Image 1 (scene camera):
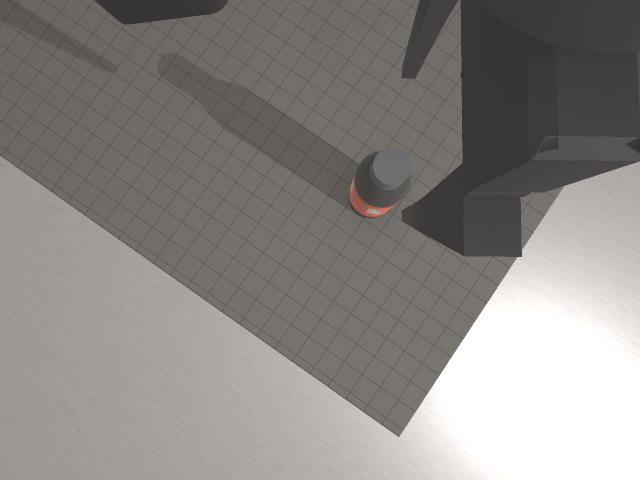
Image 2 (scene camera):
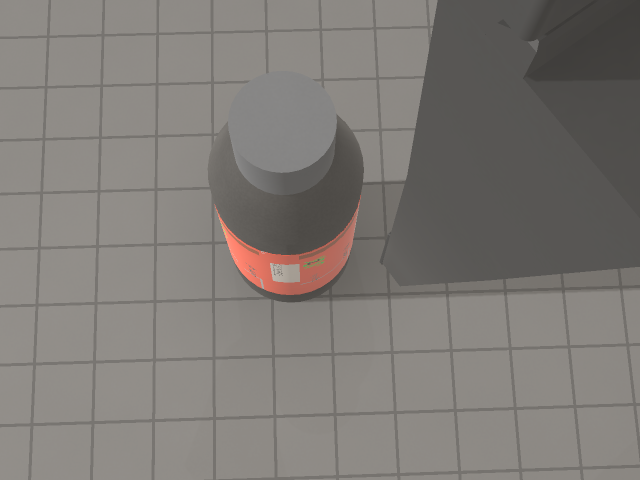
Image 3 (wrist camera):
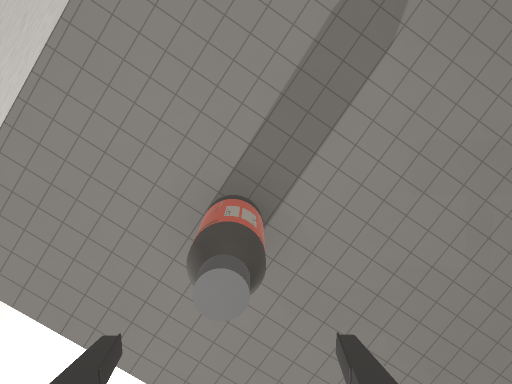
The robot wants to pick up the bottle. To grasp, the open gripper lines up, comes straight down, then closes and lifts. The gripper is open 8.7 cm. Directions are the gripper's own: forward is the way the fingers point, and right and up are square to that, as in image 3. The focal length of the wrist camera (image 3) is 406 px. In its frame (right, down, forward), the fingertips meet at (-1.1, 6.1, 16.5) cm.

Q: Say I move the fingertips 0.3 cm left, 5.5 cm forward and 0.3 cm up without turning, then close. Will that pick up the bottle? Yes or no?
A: Yes

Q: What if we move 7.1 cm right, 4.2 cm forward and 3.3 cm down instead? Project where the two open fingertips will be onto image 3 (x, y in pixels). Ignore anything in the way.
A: (287, 353) and (452, 353)

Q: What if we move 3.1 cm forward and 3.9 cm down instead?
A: (146, 379) and (320, 378)

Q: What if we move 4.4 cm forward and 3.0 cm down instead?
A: (152, 347) and (317, 347)

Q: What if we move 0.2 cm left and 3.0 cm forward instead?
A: (137, 307) and (319, 307)
